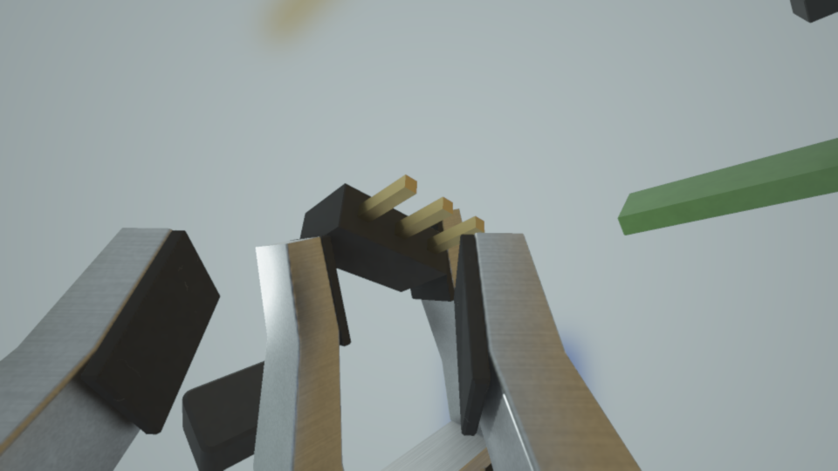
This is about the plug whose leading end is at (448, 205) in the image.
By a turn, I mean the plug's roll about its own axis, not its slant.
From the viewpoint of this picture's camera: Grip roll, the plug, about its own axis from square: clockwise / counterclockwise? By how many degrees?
Clockwise, 31°
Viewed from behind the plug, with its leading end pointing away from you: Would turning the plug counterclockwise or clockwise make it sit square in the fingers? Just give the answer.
Clockwise
